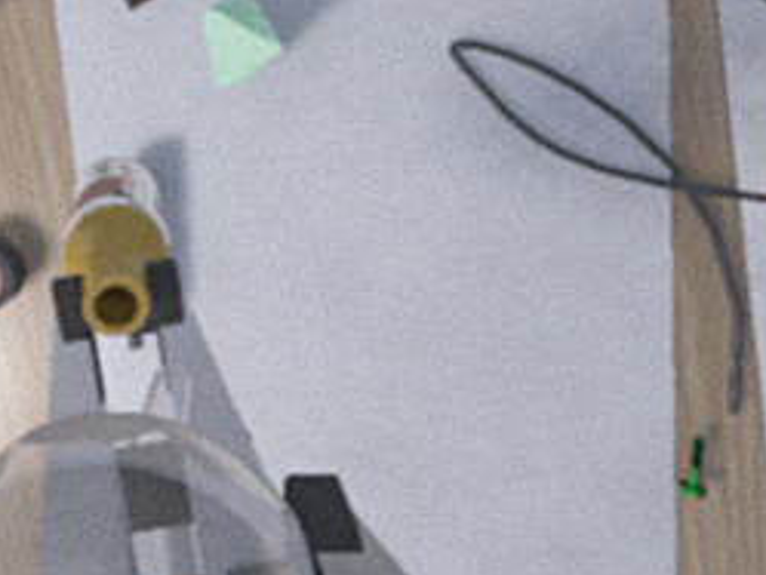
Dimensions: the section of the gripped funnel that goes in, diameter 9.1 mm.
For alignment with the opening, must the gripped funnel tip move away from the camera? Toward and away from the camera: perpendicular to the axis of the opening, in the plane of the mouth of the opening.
no

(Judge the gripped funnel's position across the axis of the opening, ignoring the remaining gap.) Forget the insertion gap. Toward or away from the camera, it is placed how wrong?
Too far away from the camera

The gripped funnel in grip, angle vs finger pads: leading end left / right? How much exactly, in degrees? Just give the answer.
right, 10 degrees

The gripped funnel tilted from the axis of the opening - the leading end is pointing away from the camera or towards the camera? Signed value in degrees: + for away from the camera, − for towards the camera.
+1
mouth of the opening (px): (116, 306)
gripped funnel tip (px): (171, 382)
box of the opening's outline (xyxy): [92, 284, 139, 327]
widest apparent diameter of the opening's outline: 46 px
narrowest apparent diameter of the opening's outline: 43 px
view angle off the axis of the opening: 23 degrees
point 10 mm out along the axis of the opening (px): (115, 324)
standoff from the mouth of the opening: 31 mm
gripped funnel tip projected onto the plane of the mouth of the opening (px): (162, 316)
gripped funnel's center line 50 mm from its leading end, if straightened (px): (196, 569)
